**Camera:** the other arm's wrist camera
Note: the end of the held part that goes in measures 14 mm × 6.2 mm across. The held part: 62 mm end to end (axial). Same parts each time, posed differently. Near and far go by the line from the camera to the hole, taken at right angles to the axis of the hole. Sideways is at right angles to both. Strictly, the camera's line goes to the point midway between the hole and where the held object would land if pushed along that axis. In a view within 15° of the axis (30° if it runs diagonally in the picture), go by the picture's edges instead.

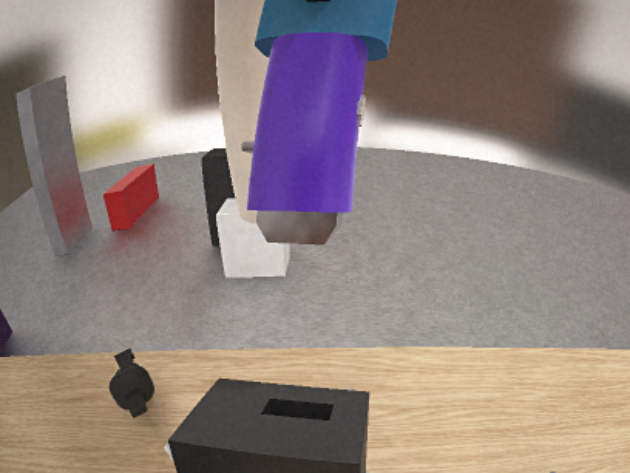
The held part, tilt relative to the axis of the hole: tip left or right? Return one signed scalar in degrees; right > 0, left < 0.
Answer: 0
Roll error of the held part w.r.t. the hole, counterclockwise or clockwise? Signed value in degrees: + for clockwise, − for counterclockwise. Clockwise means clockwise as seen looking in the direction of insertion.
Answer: 0
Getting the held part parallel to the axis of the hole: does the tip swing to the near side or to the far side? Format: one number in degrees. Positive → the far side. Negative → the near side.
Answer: 0
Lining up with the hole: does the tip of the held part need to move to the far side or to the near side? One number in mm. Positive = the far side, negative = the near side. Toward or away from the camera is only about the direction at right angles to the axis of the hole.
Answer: 0.0

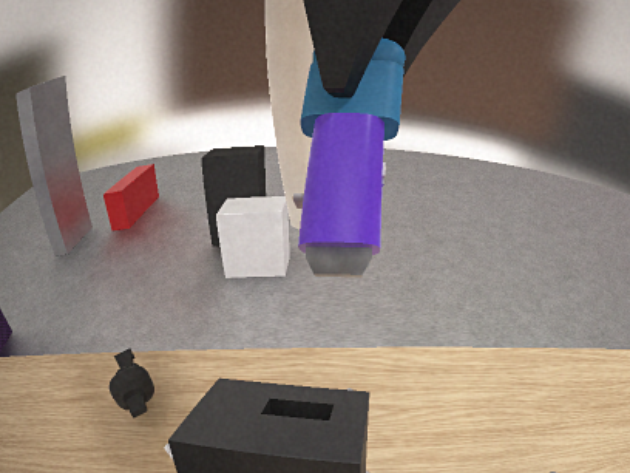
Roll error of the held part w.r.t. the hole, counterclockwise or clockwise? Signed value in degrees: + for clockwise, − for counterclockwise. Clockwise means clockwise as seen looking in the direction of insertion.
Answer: -5
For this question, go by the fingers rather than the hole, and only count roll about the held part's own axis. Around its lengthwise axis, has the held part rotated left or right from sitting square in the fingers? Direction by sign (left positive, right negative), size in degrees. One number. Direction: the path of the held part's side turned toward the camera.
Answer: -18
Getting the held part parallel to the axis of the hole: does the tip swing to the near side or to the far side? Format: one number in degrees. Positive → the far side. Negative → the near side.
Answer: 18
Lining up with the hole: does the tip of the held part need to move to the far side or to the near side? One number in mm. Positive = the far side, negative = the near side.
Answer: -13.3

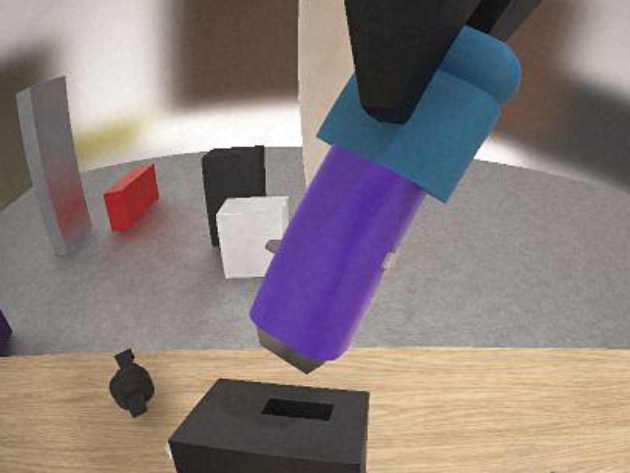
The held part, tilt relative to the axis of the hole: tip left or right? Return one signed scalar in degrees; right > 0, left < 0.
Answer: -22
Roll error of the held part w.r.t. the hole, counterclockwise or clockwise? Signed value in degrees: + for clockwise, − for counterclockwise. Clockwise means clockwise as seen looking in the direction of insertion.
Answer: 13
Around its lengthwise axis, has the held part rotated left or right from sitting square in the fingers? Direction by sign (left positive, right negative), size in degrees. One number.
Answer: -1
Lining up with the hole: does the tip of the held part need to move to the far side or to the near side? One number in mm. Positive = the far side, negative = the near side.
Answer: 4.7

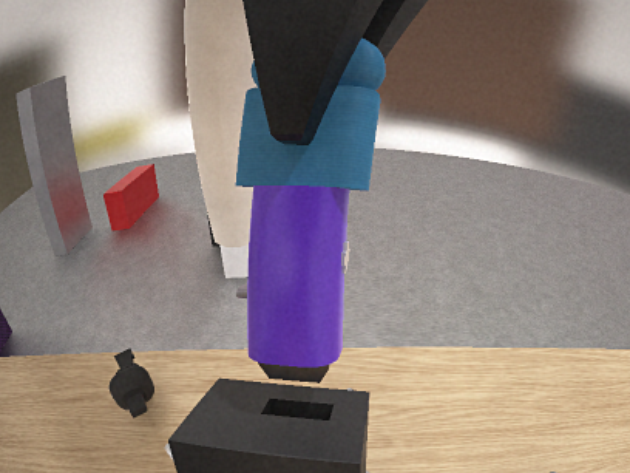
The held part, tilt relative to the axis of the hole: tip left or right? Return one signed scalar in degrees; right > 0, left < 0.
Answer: 0
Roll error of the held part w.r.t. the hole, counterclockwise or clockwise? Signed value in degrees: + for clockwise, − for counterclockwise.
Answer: 0
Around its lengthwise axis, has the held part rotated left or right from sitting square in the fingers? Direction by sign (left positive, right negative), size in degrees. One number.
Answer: 0
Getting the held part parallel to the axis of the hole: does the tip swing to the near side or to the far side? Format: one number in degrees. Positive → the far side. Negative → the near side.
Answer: 0
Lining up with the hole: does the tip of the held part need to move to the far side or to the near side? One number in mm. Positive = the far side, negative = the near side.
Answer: 0.0

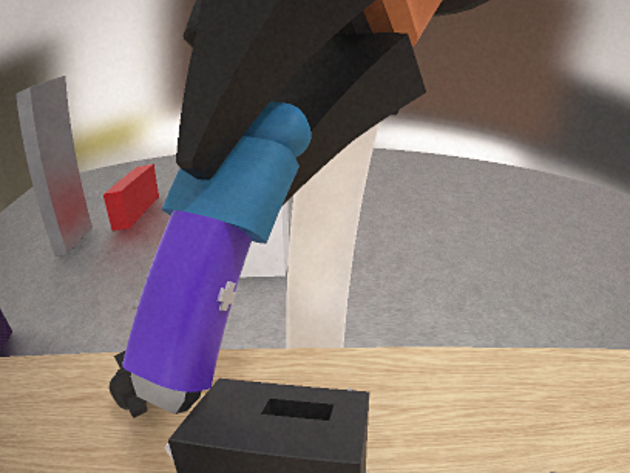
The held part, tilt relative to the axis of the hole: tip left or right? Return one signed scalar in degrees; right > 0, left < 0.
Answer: -21
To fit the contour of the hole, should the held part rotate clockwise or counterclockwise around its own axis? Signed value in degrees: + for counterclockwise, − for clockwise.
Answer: 6
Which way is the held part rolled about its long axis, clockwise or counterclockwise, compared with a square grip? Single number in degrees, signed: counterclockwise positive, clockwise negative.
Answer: 15
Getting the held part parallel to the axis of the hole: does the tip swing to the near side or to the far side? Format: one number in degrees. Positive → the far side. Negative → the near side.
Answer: 14
